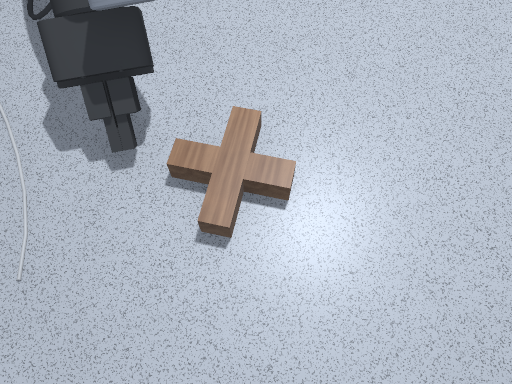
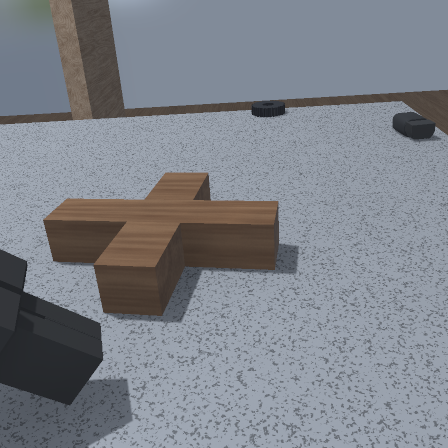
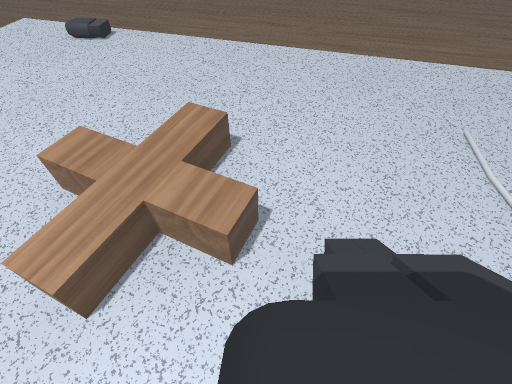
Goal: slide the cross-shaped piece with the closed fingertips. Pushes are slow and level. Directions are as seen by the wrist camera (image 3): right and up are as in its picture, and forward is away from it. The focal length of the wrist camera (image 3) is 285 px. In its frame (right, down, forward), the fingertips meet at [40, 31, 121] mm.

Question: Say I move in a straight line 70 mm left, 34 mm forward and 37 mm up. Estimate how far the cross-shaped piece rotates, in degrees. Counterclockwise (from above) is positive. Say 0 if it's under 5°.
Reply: 19

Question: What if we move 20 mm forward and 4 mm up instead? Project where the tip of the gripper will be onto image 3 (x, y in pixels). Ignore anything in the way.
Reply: [336, 244]

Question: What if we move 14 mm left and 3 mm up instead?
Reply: [315, 257]
